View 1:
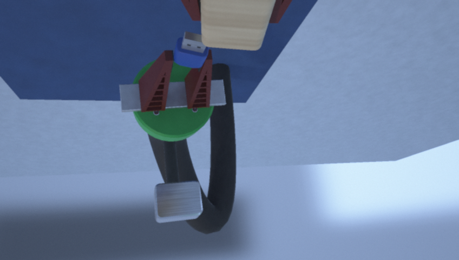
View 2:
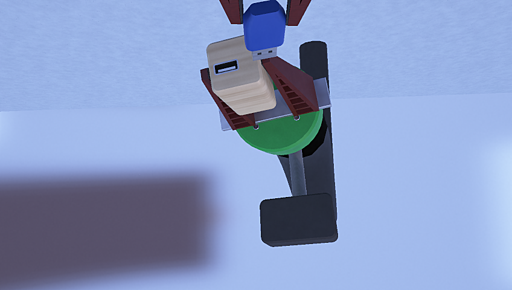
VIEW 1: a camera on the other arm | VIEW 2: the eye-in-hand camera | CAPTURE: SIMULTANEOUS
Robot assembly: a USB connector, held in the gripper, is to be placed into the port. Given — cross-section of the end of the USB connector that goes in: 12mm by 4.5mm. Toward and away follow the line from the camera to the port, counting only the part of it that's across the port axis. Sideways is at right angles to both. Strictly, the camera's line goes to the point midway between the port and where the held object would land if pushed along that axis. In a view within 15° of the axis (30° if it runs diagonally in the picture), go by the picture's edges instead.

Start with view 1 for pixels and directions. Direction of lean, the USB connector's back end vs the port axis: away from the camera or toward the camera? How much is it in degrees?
away, 7 deg
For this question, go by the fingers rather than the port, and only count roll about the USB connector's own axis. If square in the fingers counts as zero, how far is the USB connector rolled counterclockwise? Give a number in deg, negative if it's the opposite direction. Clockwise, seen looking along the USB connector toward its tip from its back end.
14
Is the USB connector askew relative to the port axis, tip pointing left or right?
right
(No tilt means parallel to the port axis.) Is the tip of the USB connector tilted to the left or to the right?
The tip is tilted to the right.
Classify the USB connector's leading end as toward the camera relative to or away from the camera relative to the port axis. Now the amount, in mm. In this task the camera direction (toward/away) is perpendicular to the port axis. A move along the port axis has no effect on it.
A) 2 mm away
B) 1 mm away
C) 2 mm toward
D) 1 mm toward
C
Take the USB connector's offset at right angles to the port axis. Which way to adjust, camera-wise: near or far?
Far.
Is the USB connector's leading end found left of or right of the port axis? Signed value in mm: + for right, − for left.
-22
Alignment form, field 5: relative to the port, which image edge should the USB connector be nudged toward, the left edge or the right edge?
Right edge
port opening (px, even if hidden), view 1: (241, 26)
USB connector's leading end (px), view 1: (196, 37)
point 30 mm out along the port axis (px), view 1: (235, 58)
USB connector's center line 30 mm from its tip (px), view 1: (188, 59)
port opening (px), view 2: (226, 67)
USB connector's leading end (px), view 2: (263, 55)
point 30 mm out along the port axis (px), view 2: (207, 43)
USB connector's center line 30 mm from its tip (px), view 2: (264, 15)
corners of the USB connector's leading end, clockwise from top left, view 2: (251, 53), (274, 48), (276, 56), (252, 61)
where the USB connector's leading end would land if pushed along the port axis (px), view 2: (266, 61)
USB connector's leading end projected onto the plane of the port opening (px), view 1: (195, 27)
